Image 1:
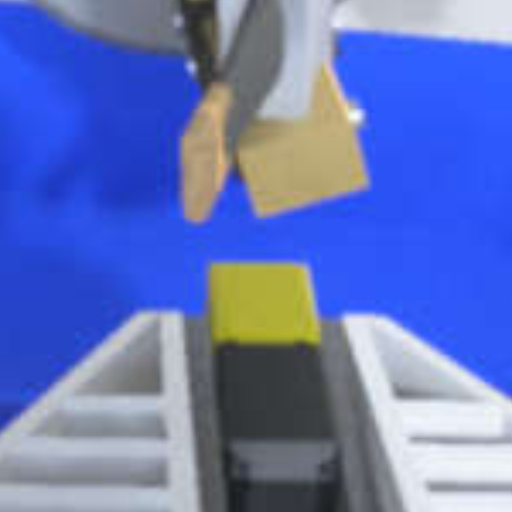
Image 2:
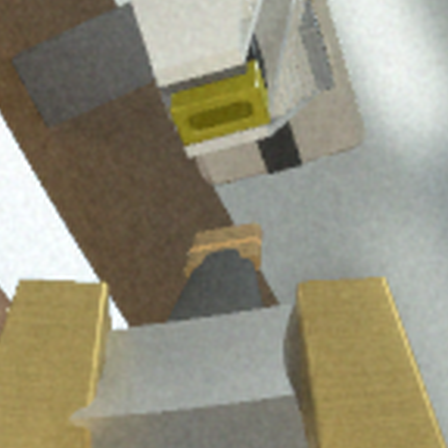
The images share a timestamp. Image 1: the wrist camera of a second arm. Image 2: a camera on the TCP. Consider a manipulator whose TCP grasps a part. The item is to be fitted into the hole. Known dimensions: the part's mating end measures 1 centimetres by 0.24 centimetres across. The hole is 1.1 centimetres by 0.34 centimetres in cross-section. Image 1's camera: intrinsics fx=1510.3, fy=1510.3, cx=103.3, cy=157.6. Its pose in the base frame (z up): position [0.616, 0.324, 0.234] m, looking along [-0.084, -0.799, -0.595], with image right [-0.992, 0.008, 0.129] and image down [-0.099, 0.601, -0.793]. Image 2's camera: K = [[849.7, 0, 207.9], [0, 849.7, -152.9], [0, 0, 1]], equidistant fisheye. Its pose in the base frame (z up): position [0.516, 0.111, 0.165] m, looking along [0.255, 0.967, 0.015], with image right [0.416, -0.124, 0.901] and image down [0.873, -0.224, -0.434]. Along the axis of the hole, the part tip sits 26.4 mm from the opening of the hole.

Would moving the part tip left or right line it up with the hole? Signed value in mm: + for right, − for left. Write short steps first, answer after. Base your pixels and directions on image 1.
Tip at (193, 180), hole at (251, 340)
Gap along the axis ≈ 26.4 mm
Pushed straight in, it lands at (205, 340)
Its miss has a component of 45.9 px left
Scale that way ≈ 12.13 px/mm
Offset = 45.9 / 12.13 = 3.8 mm
Final answer: 3.8
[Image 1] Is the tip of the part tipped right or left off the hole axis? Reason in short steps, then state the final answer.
Tip at (193, 180)
30 mm back along its center line: (256, 52)
If it were straight, that would be at (183, 49)
The difference has a component of 72.7 px right
At about 8.74 px/mm, that's 72.7 / 8.74 = 8.3 mm
Its back end leans asin(8.3 / 30) = 16° that way, so its tip points left
Final answer: Left
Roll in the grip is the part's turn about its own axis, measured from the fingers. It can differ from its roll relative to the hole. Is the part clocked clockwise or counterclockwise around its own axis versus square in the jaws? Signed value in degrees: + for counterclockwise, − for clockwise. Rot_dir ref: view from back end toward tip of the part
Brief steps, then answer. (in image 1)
Across its tip, its midline runs from (182, 179) to (204, 181)
Square in the fingers, that would run from (182, 181) to (204, 179)
So it's rolled about 13° counterclockwise
Final answer: 13
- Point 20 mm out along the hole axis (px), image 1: (236, 213)
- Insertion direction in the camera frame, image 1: [-0.01, 0.49, -0.87]
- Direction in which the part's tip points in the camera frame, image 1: [-0.29, 0.48, -0.83]
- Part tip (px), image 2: (228, 234)
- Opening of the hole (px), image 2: (220, 118)
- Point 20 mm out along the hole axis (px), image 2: (220, 188)
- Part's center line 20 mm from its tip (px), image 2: (217, 299)
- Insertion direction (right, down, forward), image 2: [0.01, -0.24, 0.97]
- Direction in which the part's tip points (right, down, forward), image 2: [0.08, 0.03, 1.00]
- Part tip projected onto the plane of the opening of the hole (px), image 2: (226, 136)
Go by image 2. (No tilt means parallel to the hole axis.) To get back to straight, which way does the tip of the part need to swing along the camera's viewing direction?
Toward the camera
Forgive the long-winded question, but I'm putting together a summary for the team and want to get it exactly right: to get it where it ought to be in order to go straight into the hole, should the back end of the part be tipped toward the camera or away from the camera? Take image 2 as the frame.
Away
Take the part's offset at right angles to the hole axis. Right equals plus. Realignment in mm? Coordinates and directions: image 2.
-1.0 mm
